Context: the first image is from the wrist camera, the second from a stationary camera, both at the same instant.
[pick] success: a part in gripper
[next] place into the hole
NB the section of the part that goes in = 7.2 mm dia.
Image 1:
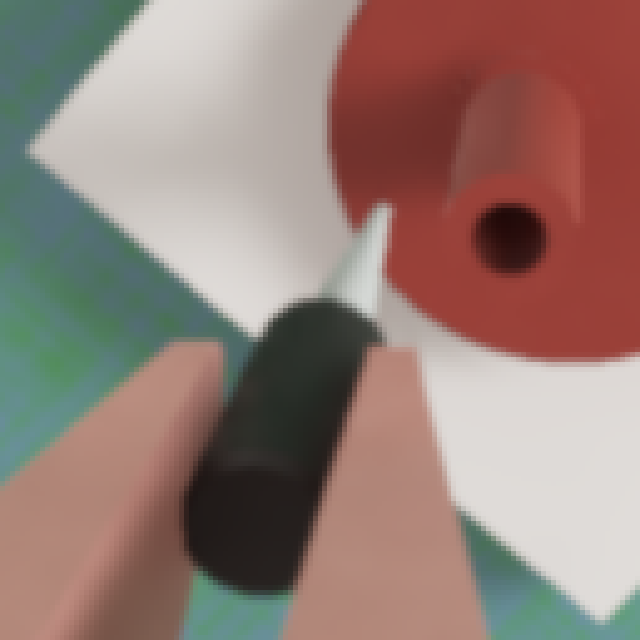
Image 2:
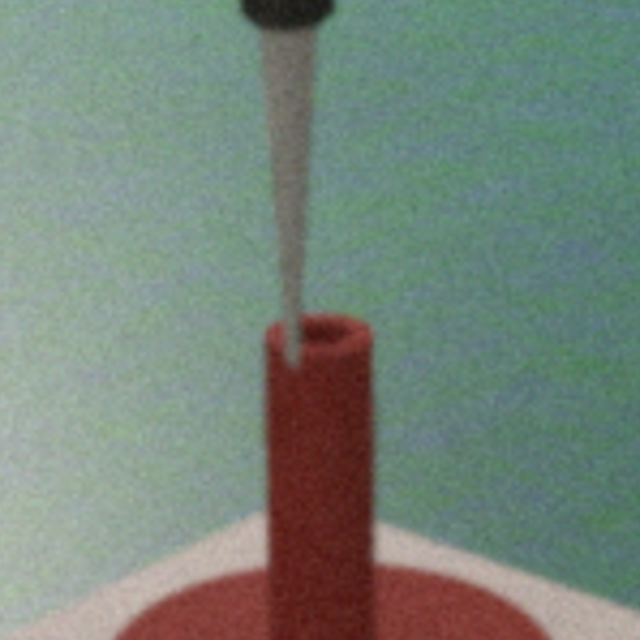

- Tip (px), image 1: (381, 211)
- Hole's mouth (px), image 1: (509, 239)
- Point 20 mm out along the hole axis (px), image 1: (503, 299)
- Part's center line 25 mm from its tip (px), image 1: (352, 285)
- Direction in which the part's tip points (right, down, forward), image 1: [0.09, -0.34, 0.94]
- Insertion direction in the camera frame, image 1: [0.06, -0.34, 0.94]
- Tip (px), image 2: (293, 363)
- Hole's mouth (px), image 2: (318, 333)
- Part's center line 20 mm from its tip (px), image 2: (290, 214)
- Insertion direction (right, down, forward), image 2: [0.05, 0.88, 0.47]
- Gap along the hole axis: 1.3 mm
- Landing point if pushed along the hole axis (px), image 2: (293, 373)
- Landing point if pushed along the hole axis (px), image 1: (382, 208)

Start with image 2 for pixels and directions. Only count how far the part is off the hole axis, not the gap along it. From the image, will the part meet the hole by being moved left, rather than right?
No

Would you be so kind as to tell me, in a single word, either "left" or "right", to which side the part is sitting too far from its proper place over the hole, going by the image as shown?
left

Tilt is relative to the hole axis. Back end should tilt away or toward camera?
away

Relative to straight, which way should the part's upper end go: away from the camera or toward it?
Its upper end should go away from the camera.

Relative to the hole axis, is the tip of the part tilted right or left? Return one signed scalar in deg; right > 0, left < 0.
0

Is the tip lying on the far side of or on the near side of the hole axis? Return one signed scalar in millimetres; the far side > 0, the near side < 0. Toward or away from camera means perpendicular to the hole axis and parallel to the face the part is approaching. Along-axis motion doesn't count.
-13.0

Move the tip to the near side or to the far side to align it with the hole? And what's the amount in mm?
13.0 mm to the far side

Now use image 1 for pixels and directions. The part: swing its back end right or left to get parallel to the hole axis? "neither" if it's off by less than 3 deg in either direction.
neither
